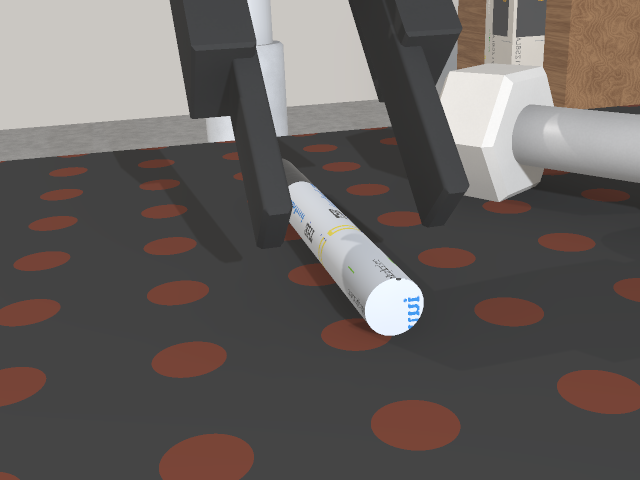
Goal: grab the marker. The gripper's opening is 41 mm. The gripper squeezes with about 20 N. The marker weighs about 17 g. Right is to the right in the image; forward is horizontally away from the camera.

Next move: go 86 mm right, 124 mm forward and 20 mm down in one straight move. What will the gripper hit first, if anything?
The marker
